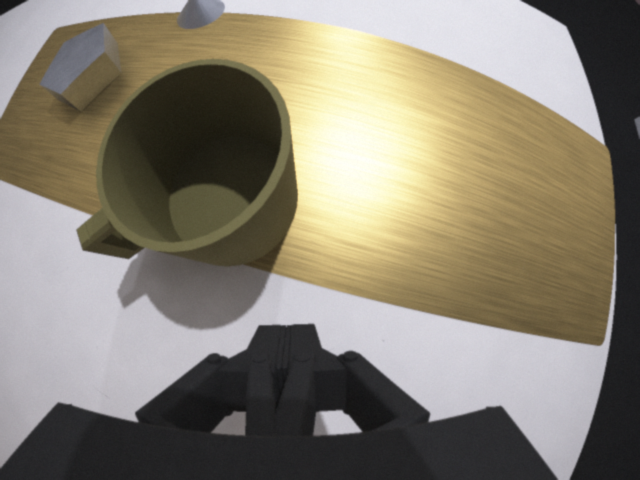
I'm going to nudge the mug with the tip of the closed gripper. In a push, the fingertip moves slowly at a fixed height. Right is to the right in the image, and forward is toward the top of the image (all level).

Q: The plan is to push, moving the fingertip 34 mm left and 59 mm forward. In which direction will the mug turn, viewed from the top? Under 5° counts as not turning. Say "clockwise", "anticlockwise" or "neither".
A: neither

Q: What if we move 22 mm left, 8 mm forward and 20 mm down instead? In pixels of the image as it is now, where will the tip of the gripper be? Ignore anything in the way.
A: (245, 318)

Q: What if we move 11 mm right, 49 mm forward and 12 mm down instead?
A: (313, 232)
